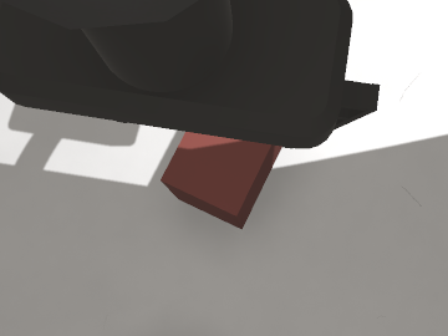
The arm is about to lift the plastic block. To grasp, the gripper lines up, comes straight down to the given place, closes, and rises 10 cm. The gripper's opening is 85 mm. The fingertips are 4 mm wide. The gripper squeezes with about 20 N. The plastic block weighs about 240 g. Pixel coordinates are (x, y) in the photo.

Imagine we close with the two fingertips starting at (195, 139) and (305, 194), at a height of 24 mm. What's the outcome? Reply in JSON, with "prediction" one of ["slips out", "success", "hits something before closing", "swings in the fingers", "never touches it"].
{"prediction": "success"}
